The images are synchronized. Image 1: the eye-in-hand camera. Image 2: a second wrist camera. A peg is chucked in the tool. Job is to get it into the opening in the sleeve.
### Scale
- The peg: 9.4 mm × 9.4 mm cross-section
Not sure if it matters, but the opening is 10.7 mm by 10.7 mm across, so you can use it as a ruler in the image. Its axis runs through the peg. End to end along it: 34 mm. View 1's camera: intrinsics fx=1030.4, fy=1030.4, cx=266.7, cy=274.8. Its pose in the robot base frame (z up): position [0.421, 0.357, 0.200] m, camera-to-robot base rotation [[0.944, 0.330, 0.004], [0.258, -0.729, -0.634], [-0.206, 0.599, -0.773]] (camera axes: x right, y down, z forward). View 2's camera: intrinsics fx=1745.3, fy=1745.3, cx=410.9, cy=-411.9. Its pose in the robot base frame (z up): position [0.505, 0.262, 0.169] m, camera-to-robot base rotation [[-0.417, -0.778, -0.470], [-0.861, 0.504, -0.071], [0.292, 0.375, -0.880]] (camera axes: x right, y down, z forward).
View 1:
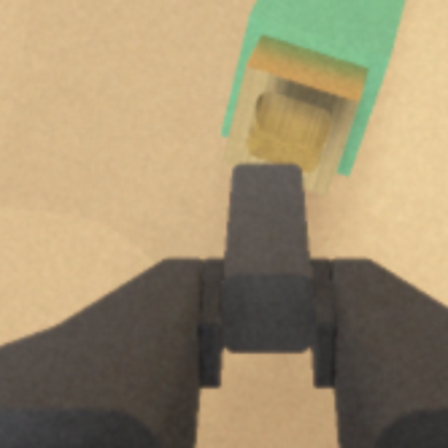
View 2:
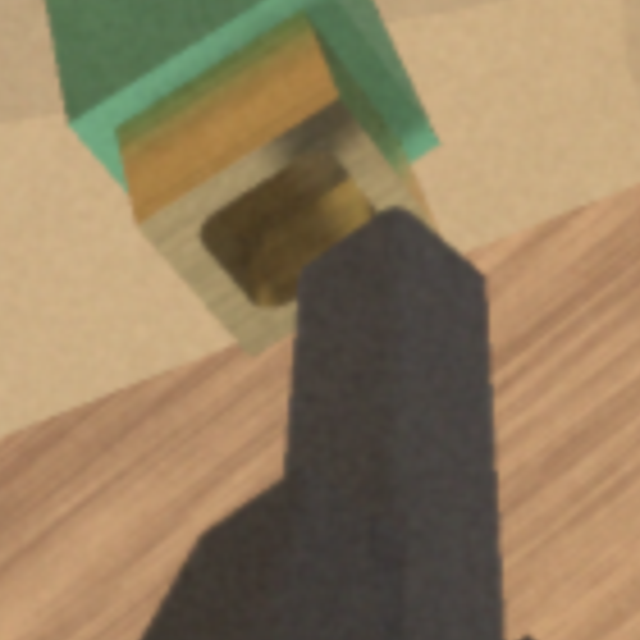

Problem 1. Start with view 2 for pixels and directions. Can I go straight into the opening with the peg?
No. Swing the peg's rear end 16 deg right and 5 deg to the far side, pivoting on its leading end. Turn it 15 deg clockwise, as seen from its rear end. Move the peg 5.0 mm left and 1.2 mm to the far side. Then push it straight in.
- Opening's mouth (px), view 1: (288, 133)
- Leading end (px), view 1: (267, 196)
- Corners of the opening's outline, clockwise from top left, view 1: (259, 87), (336, 112), (315, 176), (242, 153)
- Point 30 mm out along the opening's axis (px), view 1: (238, 261)
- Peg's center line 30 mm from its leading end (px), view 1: (267, 297)
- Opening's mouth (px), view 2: (294, 231)
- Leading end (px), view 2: (392, 280)
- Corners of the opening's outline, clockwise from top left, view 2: (187, 228), (324, 140), (395, 234), (265, 319)
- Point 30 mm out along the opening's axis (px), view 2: (425, 624)
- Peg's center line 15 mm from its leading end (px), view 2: (390, 479)
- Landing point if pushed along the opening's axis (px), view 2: (357, 190)
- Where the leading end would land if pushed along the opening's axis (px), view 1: (279, 163)
